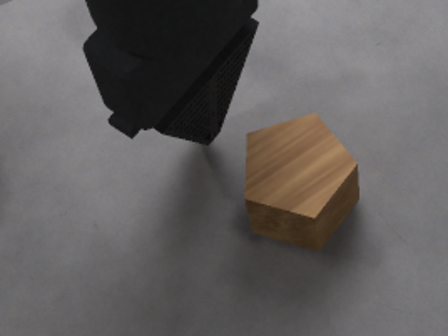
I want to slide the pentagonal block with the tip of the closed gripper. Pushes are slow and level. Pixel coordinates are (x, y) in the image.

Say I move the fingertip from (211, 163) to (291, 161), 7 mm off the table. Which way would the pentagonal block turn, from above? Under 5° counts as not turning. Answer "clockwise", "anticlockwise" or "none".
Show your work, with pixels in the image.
In the image, it goes mostly right.
The center of mass is at (298, 182). Projected to the push's height, it's at (300, 194).
The push's line passes above the center of mass.
Pushing right, above the center of mass, turns it clockwise.
Answer: clockwise
